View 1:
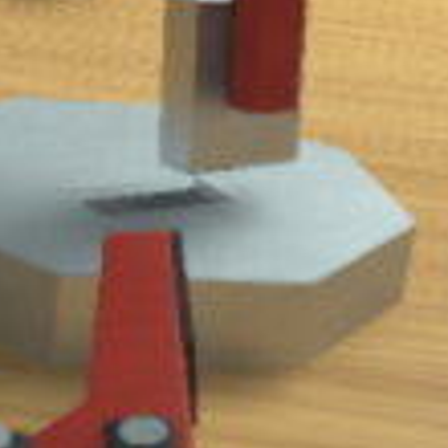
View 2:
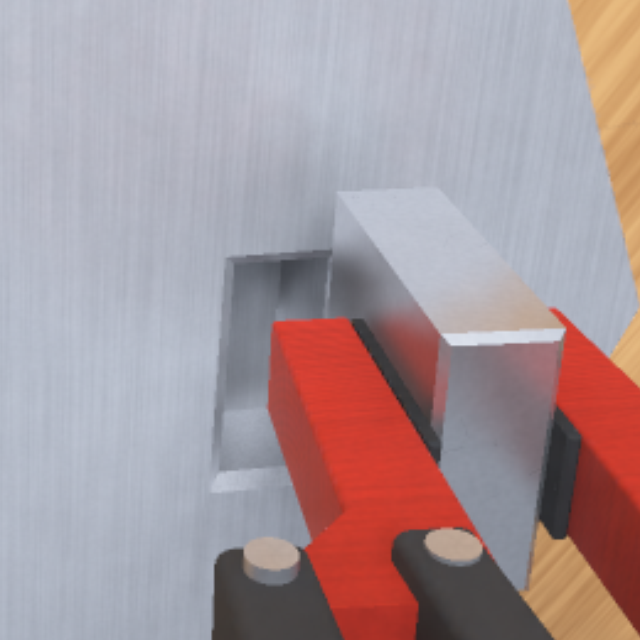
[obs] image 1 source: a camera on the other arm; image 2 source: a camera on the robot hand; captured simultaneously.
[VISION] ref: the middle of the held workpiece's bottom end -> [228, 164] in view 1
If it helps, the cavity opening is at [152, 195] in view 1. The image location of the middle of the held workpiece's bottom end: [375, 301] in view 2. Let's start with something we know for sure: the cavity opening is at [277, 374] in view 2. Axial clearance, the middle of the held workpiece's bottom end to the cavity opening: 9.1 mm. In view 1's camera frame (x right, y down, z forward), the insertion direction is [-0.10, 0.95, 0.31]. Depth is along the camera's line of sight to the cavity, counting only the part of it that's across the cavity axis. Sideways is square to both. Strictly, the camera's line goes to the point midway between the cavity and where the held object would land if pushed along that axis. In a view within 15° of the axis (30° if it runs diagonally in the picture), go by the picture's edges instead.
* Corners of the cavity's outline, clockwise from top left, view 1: [78, 192], [194, 180], [224, 198], [106, 212]
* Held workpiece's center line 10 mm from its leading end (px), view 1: [230, 121]
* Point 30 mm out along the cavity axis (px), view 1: [166, 69]
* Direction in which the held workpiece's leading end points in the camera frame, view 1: [-0.03, 0.98, 0.20]
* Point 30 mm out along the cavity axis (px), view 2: [370, 498]
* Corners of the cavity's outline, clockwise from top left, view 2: [239, 270], [335, 263], [313, 471], [223, 479]
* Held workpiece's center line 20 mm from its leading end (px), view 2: [426, 379]
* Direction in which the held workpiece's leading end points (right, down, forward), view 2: [-0.02, -0.40, 0.92]
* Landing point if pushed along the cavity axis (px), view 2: [346, 272]
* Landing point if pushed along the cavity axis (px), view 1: [223, 201]

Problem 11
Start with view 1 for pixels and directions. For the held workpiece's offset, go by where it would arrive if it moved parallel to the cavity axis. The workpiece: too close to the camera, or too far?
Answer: Too far

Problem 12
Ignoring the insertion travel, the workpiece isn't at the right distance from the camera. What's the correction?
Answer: Bring it closer to the camera.

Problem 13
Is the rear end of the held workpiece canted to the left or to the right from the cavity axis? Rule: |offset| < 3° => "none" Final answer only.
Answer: Left

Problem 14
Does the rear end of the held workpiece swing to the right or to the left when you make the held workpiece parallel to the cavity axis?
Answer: Right

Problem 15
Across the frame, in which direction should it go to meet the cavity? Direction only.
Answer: left

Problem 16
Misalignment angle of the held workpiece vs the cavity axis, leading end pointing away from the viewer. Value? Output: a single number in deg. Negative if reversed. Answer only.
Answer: -6

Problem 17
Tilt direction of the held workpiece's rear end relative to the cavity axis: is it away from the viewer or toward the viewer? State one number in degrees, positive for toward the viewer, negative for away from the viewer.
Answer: -6
